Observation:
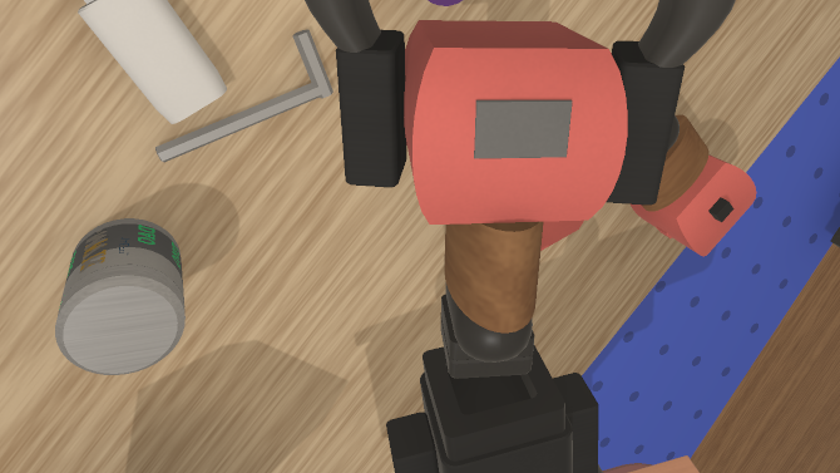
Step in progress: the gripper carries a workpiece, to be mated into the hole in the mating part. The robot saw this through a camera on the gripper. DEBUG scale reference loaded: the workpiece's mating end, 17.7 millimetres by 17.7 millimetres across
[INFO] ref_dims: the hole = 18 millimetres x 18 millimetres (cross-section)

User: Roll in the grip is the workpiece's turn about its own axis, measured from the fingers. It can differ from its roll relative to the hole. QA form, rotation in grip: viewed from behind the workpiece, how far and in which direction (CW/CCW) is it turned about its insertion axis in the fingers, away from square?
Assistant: 13° CCW

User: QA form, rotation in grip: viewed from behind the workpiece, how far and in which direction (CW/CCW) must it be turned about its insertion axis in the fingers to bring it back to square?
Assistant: 13° CW

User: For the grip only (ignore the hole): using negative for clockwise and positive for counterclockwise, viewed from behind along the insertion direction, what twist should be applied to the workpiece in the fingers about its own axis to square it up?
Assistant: -13°

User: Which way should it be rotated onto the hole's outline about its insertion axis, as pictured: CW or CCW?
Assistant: CCW

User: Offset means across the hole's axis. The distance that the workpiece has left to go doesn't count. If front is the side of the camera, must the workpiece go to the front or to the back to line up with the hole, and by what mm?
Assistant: To the back, 4.5 mm.

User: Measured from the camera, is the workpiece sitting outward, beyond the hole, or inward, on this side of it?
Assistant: Inward

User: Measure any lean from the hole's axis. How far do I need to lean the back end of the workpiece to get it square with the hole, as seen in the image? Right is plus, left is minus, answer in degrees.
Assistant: -7°

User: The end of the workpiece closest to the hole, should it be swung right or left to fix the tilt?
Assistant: It should be swung right.

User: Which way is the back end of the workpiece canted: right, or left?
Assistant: It's canted right.

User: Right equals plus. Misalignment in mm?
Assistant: -0.7 mm

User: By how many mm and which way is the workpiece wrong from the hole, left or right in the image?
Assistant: 0.7 mm left

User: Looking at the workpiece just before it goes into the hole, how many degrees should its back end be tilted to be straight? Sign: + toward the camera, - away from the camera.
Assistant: +4°

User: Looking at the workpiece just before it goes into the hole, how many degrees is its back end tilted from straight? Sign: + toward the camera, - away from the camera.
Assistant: -4°

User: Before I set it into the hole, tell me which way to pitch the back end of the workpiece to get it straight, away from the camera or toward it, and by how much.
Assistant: Toward the camera by 4°
